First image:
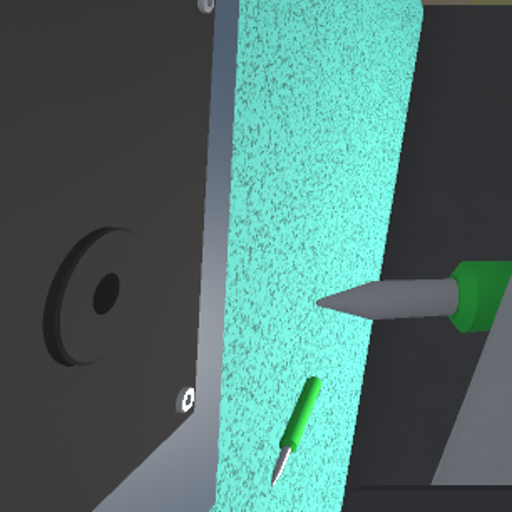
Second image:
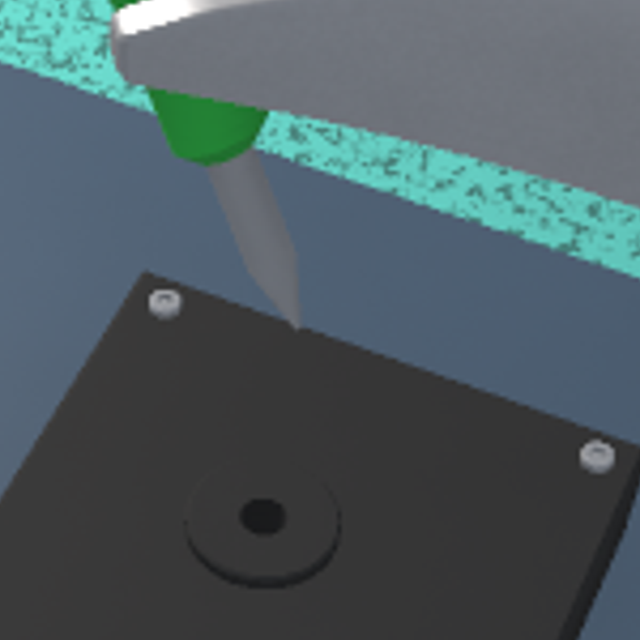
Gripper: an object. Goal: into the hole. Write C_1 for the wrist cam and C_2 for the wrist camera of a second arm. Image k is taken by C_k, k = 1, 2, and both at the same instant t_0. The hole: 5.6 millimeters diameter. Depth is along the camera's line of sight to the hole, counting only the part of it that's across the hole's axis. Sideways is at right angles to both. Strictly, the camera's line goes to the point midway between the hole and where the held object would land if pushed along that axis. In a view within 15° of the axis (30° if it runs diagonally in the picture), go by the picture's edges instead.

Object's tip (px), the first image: (317, 302)
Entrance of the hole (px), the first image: (106, 293)
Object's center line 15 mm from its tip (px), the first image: (416, 298)
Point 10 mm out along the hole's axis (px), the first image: (174, 293)
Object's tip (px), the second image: (297, 327)
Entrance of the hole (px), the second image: (263, 516)
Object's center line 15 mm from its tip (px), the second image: (248, 201)
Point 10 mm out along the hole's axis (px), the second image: (269, 461)
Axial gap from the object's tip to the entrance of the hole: 31.4 mm
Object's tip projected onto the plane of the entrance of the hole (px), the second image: (275, 515)
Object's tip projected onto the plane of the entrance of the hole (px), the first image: (100, 302)
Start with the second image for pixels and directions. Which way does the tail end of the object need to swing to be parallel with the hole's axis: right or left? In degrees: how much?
26 deg right
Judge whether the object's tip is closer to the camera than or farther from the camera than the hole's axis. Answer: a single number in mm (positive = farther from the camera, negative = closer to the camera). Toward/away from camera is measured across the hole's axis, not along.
0.4
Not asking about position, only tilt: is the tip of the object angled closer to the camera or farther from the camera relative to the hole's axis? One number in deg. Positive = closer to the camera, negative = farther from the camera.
18
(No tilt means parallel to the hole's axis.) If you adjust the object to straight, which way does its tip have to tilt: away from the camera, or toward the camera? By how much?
Away from the camera, 18 degrees
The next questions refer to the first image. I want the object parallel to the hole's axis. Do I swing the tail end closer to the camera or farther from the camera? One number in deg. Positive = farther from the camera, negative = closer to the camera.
-31
